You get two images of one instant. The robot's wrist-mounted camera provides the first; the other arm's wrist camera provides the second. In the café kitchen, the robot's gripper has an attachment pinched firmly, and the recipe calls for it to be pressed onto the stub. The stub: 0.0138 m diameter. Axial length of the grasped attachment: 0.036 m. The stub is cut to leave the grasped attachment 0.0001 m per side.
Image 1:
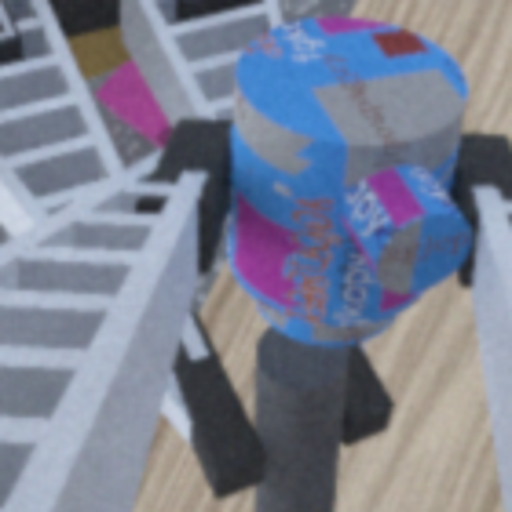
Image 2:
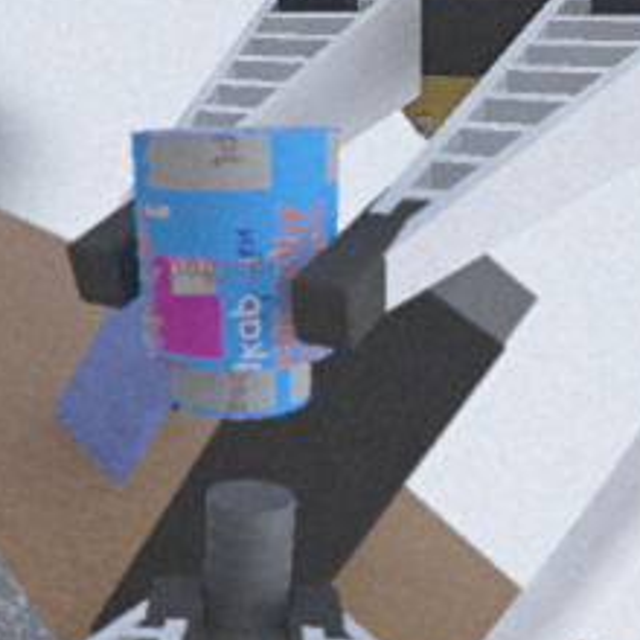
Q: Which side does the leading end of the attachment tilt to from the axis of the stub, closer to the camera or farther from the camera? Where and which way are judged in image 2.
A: farther
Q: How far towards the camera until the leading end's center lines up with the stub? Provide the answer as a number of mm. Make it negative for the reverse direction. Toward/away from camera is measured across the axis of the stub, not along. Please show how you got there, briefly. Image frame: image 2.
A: Image 2: leading end at [242, 396], stub at [251, 495]
Image 1: leading end at [327, 292], stub at [301, 351]
Let g be the gap along the axis, d the offset away from image 2's camera, and s the offset to the right in image 2
s ≈ -2.1 mm
In image 2 it looks 14.9 mm out along the axis: 0.93 g + 0.37 d = 14.9
In image 1 it looks 8.2 mm out along the axis: 0.63 g - 0.68 d - 0.38 s = 8.2
Solving: g = 14.9 mm, d = 2.9 mm
=> 2.9
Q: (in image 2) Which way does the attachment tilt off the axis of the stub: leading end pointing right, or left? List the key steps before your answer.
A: Leading end at [242, 396]
30 mm back along its center line: [236, 181]
If it were straight, that would be at [250, 181]
The difference has a component of 13.9 px left
At about 7.34 px/mm, that's 13.9 / 7.34 = 1.9 mm
Its tail end leans asin(1.9 / 30) = 4° that way, so its leading end points right
=> right
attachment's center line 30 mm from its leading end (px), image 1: [347, 118]
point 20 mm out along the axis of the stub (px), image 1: [306, 259]
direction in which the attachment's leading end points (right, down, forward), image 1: [-0.10, 0.79, 0.60]
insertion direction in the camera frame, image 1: [-0.06, 0.75, 0.65]
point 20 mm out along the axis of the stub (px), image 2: [257, 368]
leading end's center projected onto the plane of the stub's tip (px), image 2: [238, 488]
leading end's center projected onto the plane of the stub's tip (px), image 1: [323, 360]
